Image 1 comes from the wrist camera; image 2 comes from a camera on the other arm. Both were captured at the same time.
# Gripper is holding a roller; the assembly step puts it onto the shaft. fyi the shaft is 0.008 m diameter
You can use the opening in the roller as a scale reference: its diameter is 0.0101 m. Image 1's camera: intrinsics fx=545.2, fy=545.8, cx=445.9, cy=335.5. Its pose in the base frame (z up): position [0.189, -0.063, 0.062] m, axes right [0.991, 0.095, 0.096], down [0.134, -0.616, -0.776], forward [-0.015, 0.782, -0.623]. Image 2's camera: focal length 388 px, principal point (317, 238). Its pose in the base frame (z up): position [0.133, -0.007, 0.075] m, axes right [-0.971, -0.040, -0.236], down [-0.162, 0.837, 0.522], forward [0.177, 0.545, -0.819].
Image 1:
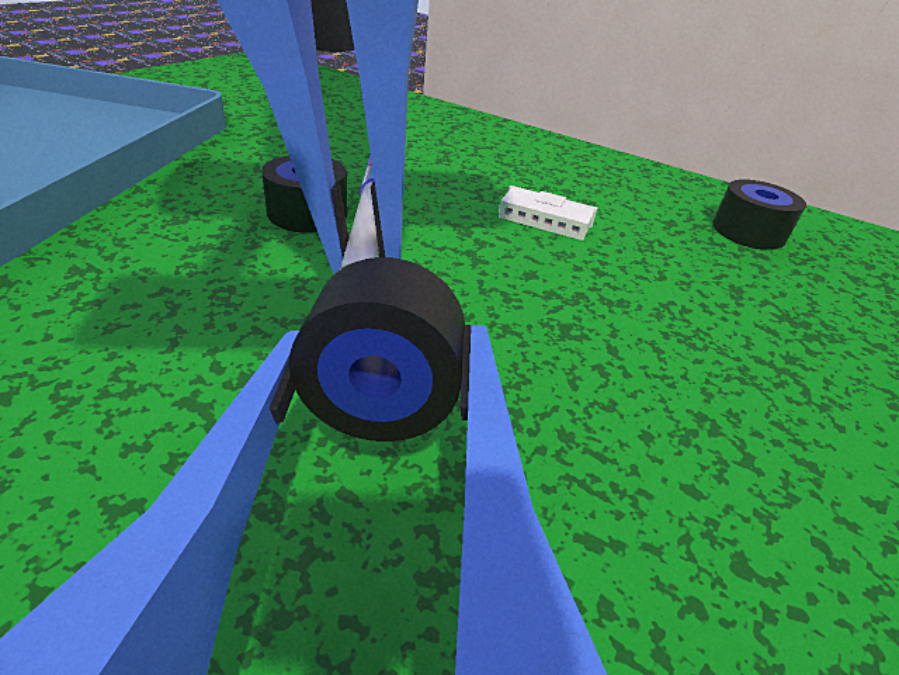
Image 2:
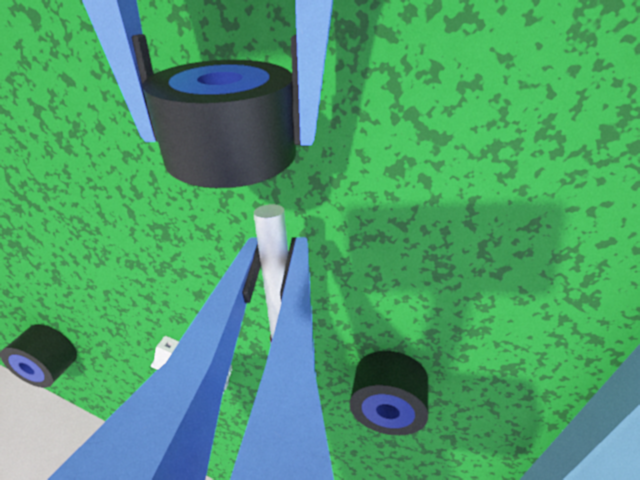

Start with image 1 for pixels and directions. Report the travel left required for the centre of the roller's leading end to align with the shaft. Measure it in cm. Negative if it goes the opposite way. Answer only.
0.95

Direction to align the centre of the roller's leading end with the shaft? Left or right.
left

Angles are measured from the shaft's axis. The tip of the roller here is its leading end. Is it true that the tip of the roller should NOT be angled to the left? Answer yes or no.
no

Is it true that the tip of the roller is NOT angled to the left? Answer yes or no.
yes

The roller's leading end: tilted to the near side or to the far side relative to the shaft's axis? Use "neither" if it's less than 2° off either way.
far side

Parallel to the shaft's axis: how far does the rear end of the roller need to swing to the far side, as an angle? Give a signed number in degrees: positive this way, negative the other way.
6

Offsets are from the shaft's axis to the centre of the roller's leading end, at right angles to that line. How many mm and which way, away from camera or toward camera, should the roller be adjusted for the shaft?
1.0 mm toward the camera.

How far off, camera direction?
1.0 mm too far from the camera.
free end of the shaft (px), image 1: (355, 277)
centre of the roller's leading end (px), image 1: (390, 324)
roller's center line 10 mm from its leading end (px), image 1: (382, 350)
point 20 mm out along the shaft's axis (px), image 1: (343, 331)
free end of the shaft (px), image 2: (269, 211)
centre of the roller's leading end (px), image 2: (232, 157)
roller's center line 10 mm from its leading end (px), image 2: (226, 118)
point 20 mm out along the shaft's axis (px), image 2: (259, 135)
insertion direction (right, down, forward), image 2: [0.04, 0.86, 0.51]
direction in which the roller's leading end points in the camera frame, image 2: [0.00, 0.78, 0.62]
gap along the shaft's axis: 1.35 cm
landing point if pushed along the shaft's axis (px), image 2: (239, 205)
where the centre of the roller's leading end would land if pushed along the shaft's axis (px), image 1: (395, 288)

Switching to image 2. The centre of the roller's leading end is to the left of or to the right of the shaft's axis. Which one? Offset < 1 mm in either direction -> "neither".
left

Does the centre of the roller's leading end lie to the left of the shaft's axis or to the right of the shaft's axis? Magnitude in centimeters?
0.74 cm left
